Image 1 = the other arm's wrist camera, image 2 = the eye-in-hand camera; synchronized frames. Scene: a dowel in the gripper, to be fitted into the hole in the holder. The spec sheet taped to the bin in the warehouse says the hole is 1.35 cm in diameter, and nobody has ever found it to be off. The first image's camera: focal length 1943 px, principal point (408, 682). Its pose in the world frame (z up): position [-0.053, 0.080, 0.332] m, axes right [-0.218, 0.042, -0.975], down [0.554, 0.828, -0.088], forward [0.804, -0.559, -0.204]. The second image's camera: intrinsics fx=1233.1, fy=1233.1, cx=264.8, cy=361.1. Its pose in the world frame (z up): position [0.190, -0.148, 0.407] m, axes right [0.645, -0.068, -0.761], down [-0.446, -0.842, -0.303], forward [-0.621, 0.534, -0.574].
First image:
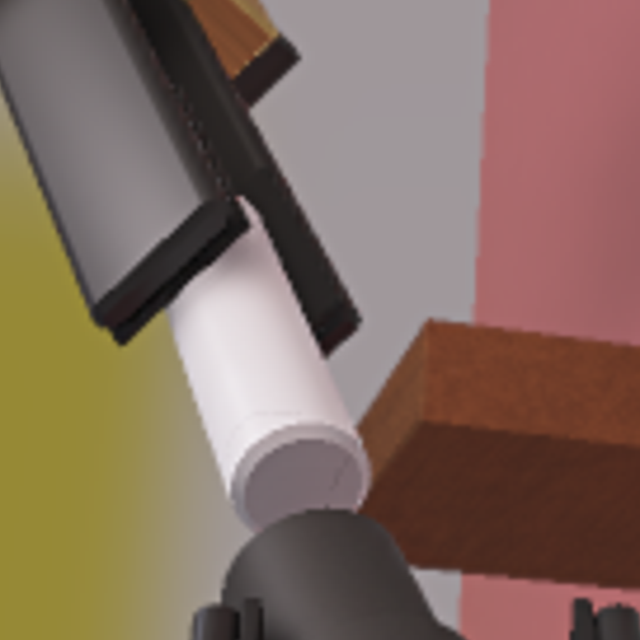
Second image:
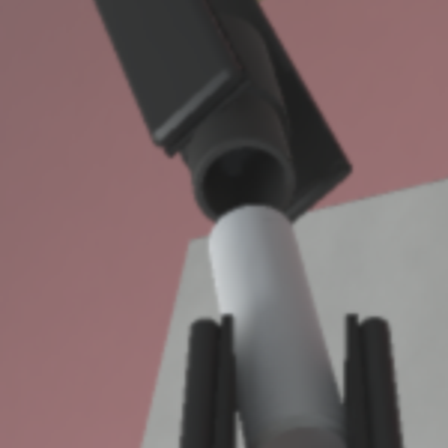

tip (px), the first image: (303, 490)
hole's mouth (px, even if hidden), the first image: (311, 584)
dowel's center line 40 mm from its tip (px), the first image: (220, 280)
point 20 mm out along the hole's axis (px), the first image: (255, 464)
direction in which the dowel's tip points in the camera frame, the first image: [0.26, 0.63, -0.73]
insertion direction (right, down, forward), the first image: [0.30, 0.61, -0.73]
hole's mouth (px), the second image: (244, 186)
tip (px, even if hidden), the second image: (251, 239)
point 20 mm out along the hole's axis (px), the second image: (259, 250)
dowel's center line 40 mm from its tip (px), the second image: (290, 410)
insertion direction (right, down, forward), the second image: [-0.12, -0.58, 0.81]
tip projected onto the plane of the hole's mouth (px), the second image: (244, 204)
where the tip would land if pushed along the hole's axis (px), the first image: (336, 558)

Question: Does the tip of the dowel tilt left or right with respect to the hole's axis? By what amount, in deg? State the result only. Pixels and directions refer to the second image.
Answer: 0°

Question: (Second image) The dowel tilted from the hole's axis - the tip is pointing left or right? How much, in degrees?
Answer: 0°

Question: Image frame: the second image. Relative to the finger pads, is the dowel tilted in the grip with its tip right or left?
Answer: left

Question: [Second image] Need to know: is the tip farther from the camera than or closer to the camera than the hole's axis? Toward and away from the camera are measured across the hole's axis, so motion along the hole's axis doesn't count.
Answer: farther

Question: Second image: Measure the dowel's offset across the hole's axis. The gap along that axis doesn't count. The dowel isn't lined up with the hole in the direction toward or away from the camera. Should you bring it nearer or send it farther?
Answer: Nearer

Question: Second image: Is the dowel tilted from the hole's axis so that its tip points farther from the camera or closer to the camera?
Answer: closer

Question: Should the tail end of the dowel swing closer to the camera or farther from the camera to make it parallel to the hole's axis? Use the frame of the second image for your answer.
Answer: closer

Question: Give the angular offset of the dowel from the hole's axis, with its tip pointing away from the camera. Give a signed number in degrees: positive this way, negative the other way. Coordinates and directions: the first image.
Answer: 0
